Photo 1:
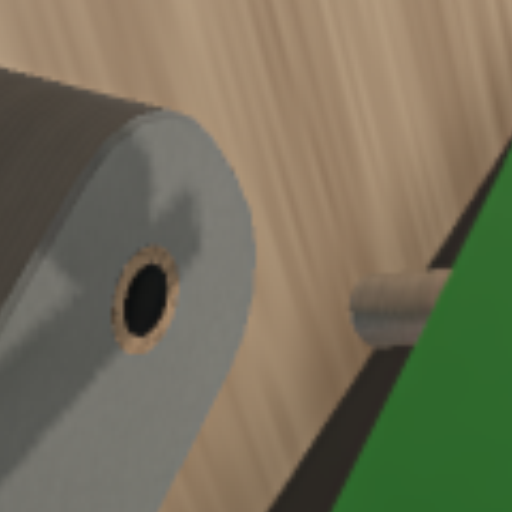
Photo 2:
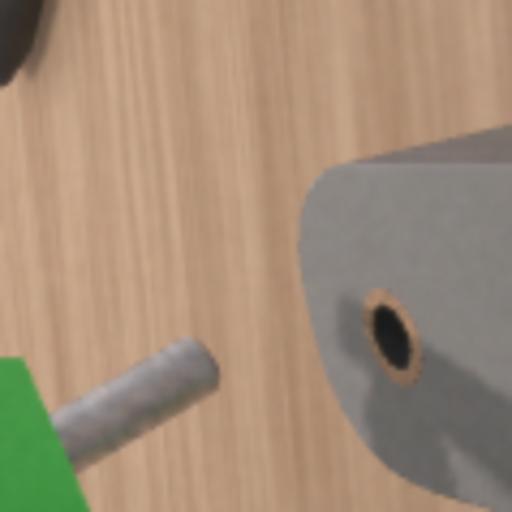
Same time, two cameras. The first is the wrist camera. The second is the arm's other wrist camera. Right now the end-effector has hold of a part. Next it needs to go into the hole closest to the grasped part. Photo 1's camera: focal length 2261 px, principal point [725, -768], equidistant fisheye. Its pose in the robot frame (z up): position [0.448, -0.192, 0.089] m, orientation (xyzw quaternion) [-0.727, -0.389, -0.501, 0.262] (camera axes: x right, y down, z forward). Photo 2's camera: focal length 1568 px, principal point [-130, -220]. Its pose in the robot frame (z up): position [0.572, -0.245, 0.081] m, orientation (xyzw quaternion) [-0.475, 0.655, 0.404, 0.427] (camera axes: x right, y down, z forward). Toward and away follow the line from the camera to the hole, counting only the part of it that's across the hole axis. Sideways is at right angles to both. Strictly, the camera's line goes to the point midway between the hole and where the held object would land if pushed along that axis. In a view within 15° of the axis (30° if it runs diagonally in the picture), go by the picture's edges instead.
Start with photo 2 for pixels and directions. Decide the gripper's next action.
Swing the part's back end 14 deg up in the image and 12 deg toward the camera, pivoting on its tip. Shift the part 2 mm down in the image and 3 mm toward the camera. Then push it straight in.
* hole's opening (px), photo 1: [145, 300]
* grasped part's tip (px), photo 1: [364, 311]
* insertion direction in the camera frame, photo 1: [-0.93, -0.01, 0.36]
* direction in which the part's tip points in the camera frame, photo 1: [-0.88, 0.29, 0.38]
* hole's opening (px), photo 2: [391, 336]
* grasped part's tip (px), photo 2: [208, 358]
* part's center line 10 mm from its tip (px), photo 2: [80, 433]
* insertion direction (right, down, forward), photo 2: [0.94, -0.12, 0.31]
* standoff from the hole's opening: 12 mm
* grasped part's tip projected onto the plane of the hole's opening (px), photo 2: [361, 317]
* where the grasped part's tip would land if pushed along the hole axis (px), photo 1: [177, 262]
